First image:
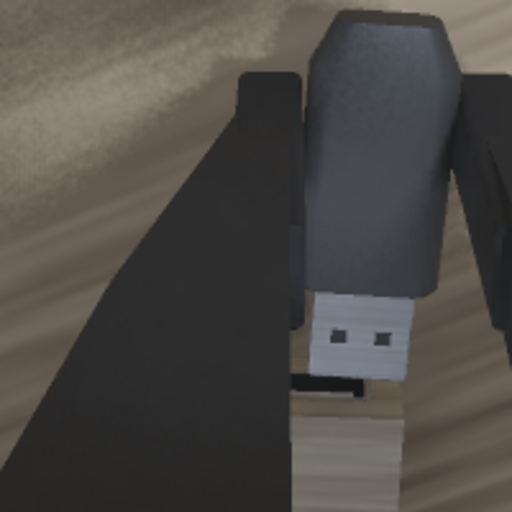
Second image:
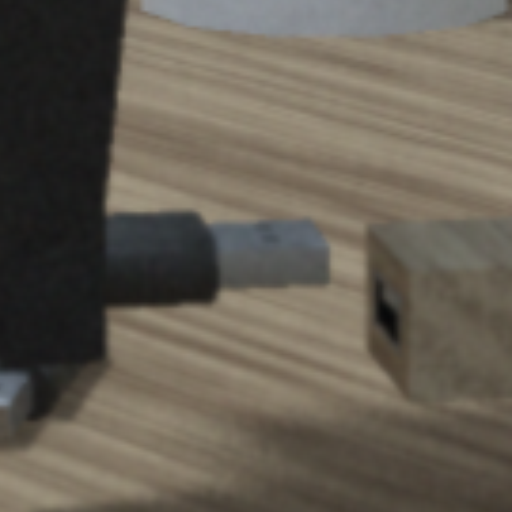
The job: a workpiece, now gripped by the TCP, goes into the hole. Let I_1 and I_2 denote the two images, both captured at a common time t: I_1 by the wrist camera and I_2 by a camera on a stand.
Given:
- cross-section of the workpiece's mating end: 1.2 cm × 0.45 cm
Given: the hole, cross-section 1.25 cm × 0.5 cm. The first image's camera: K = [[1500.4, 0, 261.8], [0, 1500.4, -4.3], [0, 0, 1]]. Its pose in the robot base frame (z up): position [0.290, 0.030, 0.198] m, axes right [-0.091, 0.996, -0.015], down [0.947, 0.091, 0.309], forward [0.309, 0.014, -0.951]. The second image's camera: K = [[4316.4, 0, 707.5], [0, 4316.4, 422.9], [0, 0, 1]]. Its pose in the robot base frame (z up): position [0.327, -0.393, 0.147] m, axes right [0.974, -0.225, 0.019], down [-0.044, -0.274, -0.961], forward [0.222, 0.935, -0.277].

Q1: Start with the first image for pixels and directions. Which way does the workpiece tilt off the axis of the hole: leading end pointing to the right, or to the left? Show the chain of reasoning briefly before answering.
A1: Leading end at (355, 368)
30 mm back along its center line: (377, 144)
If it were straight, that would be at (369, 144)
The difference has a component of 8.5 px to the right
At about 8.6 px/mm, that's 8.5 / 8.6 = 1.0 mm
Its back end leans asin(1.0 / 30) = 2° that way, so its leading end points to the left
Answer: Left
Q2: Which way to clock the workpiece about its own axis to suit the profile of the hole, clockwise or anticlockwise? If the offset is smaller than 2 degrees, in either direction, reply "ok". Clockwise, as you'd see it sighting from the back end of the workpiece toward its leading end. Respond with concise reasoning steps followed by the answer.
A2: Across its leading end, its midline runs from (307, 365) to (404, 372)
Matched to the hole, that would run from (307, 365) to (404, 372)
So it's rolled about 0°
Answer: ok
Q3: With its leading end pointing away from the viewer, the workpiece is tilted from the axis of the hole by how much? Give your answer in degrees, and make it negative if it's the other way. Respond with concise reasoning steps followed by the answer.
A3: If it were straight, the workpiece would be seen about 58° from end-on
It's seen about 59° from end-on
Its back end leans 59 - 58 = 1° away from the viewer, so its leading end points toward the viewer
Answer: -1
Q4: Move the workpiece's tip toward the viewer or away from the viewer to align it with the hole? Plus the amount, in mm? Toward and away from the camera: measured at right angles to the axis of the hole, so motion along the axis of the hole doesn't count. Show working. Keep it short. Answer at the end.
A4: The first image: leading end at (355, 368), hole at (315, 385)
The second image: leading end at (321, 251), hole at (387, 312)
Let g be the gap along the axis, d the offset away from the first image's camera, and s the offset to the right in the first image
s ≈ 4.9 mm
In the first image it looks 2.2 mm out along the axis: 0.84 g + 0.54 d - 0.01 s = 2.2
In the second image it looks -6.8 mm across the axis (down is positive): 0.95 d - 0.32 s = -6.8
Solving: g = 6.2 mm, d = -5.5 mm
Answer: Away, 5.5 mm
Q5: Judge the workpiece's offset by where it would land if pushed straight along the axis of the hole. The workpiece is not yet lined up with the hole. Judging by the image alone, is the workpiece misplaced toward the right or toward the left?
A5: Toward the right
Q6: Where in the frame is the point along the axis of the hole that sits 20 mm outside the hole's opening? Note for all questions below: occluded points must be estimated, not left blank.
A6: (322, 244)
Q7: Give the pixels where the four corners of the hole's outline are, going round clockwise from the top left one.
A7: (266, 372), (363, 376), (365, 398), (266, 394)
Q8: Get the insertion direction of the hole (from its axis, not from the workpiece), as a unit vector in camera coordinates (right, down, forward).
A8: [-0.03, 0.95, 0.31]
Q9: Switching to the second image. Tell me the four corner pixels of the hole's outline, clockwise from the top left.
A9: (375, 275), (400, 303), (400, 350), (375, 320)
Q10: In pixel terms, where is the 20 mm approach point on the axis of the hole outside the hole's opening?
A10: (199, 322)
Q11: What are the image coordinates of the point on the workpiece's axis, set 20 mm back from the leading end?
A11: (131, 259)
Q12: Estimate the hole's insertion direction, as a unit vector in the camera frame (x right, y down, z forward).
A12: [0.96, -0.06, 0.28]
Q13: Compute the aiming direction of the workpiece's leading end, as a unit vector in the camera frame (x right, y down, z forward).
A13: [0.97, -0.05, 0.24]
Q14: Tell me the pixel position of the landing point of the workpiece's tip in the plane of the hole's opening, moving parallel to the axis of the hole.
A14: (378, 248)
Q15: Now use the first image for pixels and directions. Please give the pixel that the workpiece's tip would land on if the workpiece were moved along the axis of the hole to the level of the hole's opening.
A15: (353, 412)
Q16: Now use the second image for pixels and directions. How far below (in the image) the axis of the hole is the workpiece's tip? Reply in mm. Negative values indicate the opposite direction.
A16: -6.8
